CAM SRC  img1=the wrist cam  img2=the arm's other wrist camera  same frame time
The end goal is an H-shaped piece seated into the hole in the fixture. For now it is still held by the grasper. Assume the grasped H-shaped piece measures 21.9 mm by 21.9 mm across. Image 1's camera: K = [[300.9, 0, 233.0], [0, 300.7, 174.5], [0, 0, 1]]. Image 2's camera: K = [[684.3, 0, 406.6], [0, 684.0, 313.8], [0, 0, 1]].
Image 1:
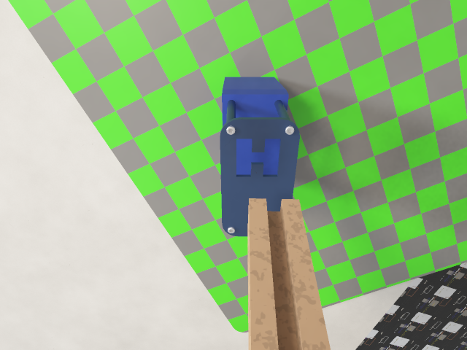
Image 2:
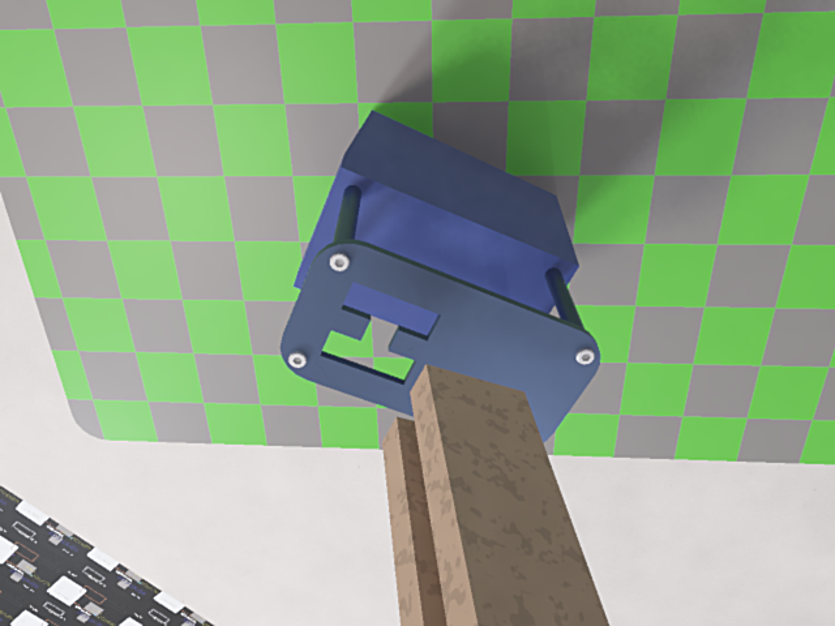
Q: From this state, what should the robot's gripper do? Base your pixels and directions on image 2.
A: Swing the H-shaped piece's tail end 6° left and 5° towards the camera, pivoting on its tip. Shift the H-shaped piece 15.6 mm left and 1.4 mm towards the camera. Then guide it straight in.
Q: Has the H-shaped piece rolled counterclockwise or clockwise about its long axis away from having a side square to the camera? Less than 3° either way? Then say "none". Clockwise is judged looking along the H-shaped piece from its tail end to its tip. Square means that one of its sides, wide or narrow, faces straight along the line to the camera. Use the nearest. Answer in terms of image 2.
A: clockwise
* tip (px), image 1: (271,214)
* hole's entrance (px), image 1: (257,158)
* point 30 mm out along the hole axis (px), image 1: (262,190)
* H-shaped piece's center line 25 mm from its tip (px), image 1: (276,259)
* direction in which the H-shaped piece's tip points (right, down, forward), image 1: [0.03, -0.61, 0.79]
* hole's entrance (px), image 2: (379,335)
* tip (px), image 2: (451,413)
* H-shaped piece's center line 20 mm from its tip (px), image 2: (468,489)
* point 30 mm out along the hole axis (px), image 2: (374,415)
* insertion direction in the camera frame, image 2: [0.00, -0.51, 0.86]
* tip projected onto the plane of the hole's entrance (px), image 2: (444,340)
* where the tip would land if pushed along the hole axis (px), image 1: (266,182)
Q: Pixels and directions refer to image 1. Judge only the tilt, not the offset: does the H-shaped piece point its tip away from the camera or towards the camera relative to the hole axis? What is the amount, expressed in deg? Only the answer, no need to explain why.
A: 7° towards
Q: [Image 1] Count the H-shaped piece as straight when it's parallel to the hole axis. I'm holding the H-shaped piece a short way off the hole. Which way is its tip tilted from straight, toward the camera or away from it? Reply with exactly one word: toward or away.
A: toward
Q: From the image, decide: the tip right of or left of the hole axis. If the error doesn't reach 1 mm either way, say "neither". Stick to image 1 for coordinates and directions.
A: right
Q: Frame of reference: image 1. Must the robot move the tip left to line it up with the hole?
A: yes
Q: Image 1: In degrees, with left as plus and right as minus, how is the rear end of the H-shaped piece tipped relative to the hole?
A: +3°
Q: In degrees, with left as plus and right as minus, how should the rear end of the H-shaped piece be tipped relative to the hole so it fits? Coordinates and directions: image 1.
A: -3°
